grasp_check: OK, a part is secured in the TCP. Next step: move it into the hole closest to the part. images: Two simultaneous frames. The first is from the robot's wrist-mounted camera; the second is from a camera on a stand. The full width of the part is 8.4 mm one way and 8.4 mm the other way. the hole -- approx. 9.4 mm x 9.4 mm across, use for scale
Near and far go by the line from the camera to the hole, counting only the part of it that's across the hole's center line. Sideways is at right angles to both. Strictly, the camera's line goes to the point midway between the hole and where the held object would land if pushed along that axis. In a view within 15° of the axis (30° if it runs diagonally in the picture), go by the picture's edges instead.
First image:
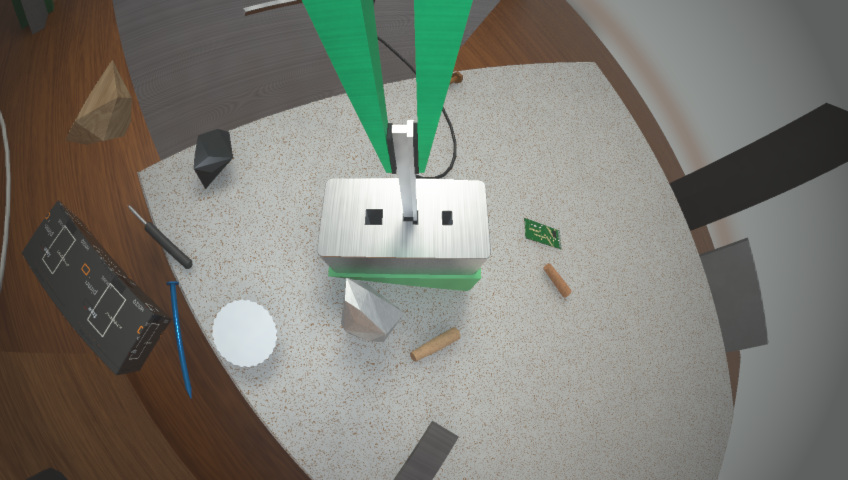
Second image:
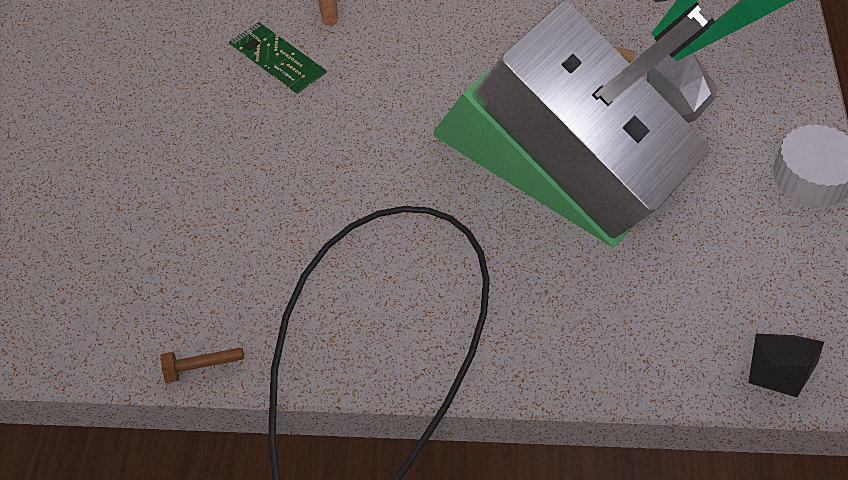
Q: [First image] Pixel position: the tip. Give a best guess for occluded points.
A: [410, 214]
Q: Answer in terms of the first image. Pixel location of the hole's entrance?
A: [410, 217]
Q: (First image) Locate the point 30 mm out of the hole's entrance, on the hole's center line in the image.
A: [410, 195]
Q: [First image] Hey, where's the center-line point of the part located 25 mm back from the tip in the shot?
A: [408, 196]
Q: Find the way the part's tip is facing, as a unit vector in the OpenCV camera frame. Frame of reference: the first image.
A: [0.00, 0.33, 0.94]
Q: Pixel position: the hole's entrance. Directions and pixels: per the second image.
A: [604, 96]
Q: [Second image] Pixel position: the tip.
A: [605, 95]
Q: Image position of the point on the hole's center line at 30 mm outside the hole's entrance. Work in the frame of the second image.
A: [631, 70]
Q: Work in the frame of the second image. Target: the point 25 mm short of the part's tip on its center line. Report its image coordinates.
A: [629, 75]
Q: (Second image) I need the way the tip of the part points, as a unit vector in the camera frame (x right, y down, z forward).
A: [-0.34, 0.29, 0.90]
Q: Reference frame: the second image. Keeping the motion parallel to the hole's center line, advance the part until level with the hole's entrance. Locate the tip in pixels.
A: [602, 97]
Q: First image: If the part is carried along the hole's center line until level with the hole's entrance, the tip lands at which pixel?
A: [410, 215]
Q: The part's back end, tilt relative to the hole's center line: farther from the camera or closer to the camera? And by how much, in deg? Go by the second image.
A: 0°
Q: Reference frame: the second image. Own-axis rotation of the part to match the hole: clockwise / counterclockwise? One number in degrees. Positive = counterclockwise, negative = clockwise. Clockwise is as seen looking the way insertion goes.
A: 0
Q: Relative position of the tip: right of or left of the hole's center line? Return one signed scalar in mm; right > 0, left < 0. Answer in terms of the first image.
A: 0.0
